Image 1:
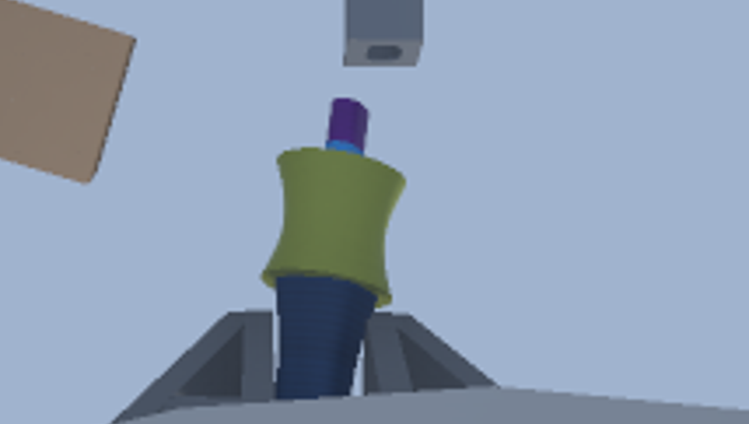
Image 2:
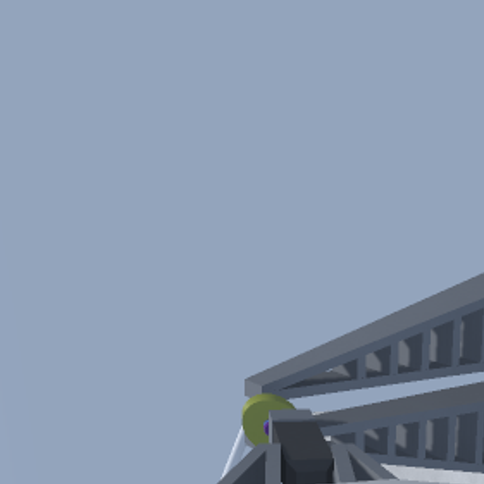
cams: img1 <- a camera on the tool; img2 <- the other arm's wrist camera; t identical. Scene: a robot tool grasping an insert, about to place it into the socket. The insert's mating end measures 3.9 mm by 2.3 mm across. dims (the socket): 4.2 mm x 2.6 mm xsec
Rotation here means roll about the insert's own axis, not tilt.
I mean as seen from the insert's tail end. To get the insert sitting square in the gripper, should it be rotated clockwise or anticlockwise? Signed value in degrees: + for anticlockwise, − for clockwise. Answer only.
-27
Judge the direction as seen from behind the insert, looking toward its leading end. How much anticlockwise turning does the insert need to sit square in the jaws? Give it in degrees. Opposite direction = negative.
-27
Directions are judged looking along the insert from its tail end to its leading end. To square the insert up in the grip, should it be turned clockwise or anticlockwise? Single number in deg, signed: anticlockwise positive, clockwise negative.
-27
